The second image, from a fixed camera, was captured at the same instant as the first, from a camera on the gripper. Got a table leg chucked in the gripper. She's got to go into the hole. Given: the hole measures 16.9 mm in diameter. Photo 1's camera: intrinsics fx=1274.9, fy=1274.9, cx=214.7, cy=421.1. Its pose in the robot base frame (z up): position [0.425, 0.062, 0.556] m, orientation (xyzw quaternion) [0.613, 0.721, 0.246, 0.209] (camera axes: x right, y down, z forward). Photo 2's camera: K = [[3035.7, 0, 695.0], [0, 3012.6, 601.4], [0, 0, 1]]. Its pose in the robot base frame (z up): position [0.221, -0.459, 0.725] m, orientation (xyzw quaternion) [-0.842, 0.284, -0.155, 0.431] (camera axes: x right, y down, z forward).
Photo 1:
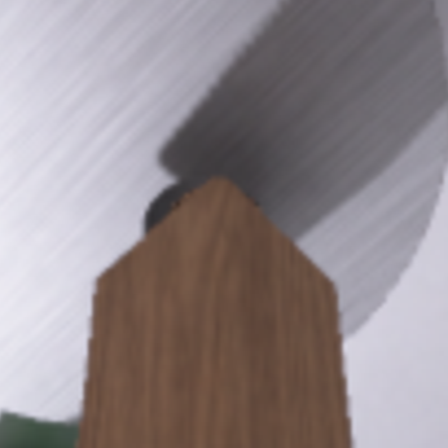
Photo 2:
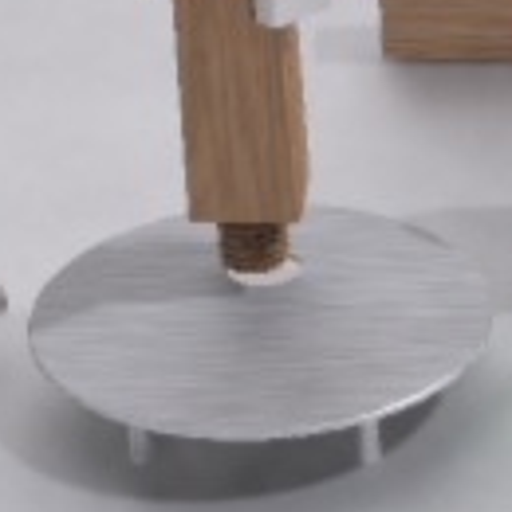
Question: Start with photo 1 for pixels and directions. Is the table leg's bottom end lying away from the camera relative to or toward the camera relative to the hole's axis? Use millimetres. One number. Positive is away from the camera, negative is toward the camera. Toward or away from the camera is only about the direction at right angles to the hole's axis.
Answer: -0.6
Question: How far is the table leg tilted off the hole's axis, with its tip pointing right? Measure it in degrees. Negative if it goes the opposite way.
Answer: 0
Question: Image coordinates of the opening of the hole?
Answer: (198, 229)
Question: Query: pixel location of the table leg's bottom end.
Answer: (215, 230)
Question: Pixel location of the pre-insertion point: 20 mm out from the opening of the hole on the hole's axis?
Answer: (197, 300)
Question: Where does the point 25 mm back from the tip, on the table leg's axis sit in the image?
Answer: (215, 322)
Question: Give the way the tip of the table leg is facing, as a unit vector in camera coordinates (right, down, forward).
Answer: [0.00, -0.61, 0.79]
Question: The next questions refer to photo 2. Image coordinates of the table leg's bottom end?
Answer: (254, 258)
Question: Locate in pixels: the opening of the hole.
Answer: (264, 267)
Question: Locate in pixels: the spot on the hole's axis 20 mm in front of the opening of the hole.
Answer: (258, 188)
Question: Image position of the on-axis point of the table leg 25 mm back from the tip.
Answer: (247, 160)
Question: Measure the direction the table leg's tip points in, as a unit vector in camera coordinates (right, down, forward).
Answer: [-0.02, 0.81, 0.58]
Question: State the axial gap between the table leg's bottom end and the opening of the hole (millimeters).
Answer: 1.4
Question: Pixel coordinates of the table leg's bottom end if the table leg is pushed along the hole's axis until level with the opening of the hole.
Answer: (255, 264)
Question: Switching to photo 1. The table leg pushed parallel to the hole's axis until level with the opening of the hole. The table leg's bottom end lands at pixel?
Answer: (215, 226)
